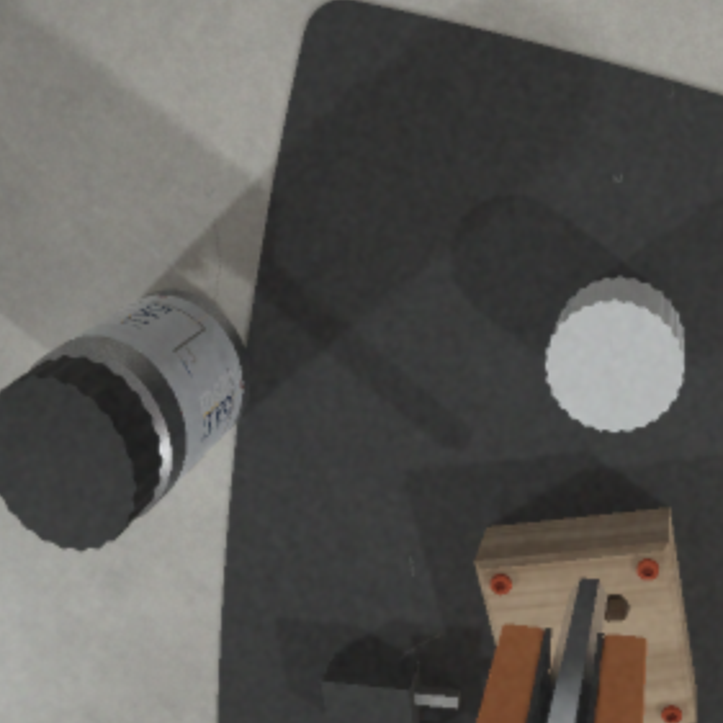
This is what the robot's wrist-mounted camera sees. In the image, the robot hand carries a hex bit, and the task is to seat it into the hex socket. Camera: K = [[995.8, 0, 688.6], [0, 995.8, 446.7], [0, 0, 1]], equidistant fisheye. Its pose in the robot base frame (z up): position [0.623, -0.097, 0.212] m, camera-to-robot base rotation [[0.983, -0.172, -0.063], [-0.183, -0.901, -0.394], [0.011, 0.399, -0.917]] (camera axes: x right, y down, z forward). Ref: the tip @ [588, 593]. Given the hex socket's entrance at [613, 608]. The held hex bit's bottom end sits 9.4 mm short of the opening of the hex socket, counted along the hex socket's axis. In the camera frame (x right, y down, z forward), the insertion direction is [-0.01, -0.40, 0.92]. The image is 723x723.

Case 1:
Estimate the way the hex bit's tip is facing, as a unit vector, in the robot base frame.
[-0.05, -0.19, -0.98]

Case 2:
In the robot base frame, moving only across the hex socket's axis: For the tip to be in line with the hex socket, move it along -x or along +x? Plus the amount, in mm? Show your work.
Move right ≈ 5.9 mm, along [0.95, -0.32, 0.00]
Move to the far side ≈ 9.2 mm, along [-0.32, -0.95, 0.00]
x: 5.9 × 0.95 + 9.2 × -0.32 = 2.7 mm
Answer: +x, 2.7 mm

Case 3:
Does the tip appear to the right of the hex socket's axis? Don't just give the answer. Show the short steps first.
Tip at [588, 593], hex socket at [613, 608]
Gap along the axis ≈ 9.4 mm
Pushed straight in, it lands at [592, 571]
Its miss has a component of 25.8 px left
Scale that way ≈ 4.37 px/mm
Offset = 25.8 / 4.37 = 5.9 mm
Answer: No

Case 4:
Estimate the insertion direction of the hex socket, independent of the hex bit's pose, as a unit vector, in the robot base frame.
[0.00, 0.00, -1.00]

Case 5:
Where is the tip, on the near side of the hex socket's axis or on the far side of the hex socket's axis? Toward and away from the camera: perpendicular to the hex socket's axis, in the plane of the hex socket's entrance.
Near side

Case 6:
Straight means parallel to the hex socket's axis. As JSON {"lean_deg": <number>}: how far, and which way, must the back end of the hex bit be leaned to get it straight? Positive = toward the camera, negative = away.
{"lean_deg": -11}

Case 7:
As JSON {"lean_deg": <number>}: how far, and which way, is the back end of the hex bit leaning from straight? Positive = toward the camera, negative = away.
{"lean_deg": 11}
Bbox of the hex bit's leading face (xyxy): [573, 579, 604, 606]
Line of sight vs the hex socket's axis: 33°
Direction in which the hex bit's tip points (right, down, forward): [-0.03, -0.21, 0.98]
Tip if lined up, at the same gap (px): [611, 630]
